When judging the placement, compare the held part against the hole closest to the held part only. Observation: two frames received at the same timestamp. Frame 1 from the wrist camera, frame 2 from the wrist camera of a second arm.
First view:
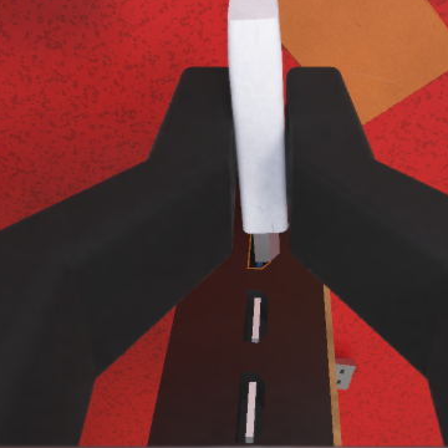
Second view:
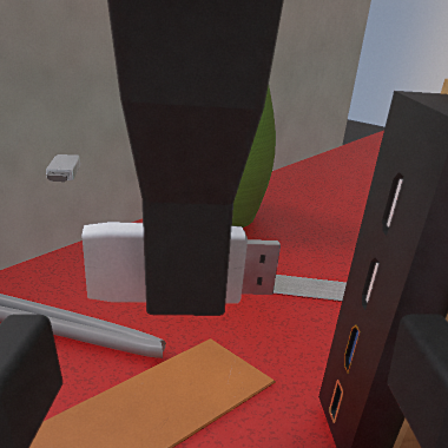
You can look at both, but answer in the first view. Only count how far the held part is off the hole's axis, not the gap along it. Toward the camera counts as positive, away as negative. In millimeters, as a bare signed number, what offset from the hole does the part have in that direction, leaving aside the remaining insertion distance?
3
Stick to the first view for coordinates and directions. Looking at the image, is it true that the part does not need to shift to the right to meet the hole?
Yes
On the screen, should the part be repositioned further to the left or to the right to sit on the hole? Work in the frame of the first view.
It should be repositioned further to the left.
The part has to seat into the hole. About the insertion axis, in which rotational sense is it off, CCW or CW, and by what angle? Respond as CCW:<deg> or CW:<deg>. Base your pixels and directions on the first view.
CCW:2.3
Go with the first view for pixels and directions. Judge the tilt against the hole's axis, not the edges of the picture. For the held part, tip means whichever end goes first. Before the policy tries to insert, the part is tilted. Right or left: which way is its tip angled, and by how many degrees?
Right, 2.9 degrees
